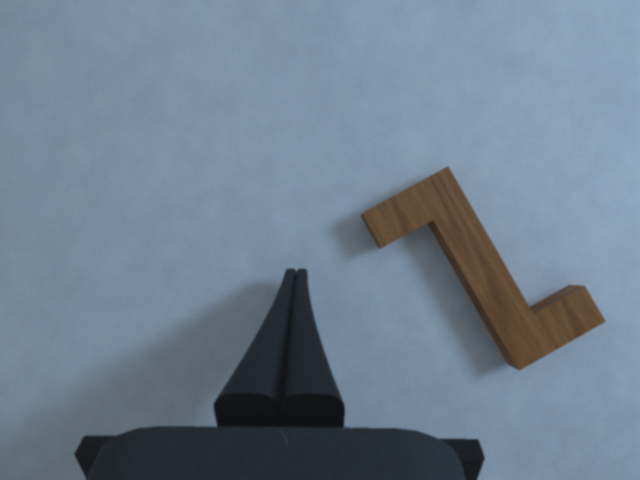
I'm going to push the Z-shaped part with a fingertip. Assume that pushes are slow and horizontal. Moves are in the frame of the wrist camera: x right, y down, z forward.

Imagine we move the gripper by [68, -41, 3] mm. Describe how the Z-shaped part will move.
It slides, and turns clockwise by about 35° (seen from above).

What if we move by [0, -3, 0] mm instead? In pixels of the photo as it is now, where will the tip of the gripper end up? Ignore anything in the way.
[296, 274]
